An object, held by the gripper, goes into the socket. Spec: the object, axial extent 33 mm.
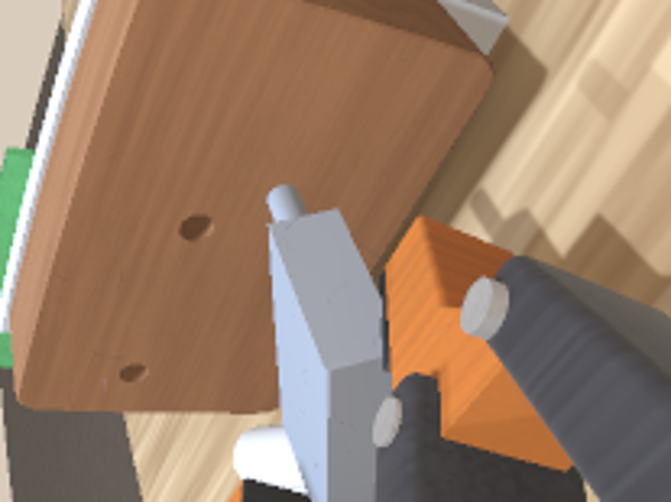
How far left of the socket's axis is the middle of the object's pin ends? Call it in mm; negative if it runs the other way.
-20.4
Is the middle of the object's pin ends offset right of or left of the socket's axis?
right
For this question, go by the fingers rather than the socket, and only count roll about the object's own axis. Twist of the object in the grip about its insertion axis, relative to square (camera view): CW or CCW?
CCW
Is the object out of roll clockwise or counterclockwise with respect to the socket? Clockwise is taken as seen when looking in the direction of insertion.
counterclockwise
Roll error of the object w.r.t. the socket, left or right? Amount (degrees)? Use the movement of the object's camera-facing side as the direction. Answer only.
26° left
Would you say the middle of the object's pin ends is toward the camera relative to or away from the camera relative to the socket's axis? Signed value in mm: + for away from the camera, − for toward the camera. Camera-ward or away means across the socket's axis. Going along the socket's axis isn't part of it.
-7.5
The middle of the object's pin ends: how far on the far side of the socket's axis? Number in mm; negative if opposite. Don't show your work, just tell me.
-7.5
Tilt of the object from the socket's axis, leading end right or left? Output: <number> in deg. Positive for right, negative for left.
0
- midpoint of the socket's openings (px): (162, 307)
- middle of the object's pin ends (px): (285, 280)
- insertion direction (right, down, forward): [-0.33, -0.68, 0.66]
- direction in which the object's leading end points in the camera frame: [-0.33, -0.68, 0.66]
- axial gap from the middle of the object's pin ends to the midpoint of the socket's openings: 8.5 mm
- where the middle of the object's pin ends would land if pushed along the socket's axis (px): (271, 242)
